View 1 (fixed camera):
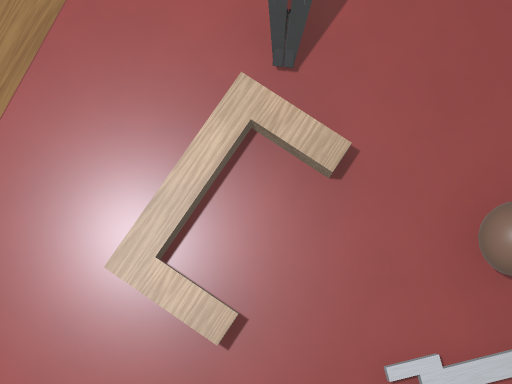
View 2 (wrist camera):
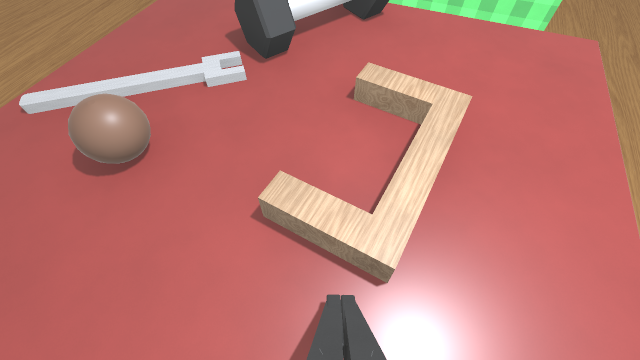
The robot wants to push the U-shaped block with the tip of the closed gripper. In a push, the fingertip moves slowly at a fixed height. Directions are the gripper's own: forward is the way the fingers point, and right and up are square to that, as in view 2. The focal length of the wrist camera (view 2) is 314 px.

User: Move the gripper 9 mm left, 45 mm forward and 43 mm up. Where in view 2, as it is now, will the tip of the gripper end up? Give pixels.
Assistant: (326, 206)

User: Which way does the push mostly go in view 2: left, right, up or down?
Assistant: up

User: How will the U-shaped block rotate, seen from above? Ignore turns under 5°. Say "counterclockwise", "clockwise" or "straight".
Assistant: clockwise
